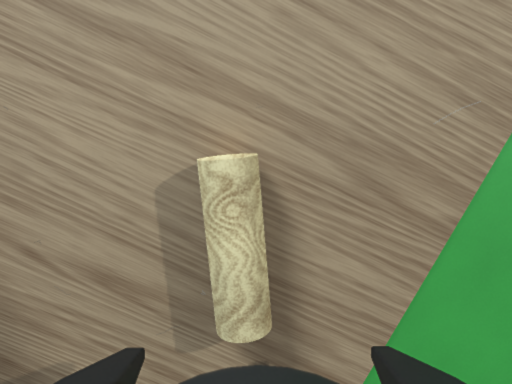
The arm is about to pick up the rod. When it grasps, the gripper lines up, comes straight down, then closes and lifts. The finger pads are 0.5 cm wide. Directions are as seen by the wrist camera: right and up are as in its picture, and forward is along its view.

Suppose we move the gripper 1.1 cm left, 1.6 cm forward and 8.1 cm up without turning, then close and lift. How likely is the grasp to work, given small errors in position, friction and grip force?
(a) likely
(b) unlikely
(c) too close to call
b

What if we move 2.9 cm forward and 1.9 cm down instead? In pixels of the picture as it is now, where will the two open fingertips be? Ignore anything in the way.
(164, 366) and (350, 365)

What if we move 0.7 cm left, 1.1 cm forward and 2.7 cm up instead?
(136, 275) and (345, 273)

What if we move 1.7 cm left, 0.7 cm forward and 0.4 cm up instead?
(108, 333) and (322, 332)
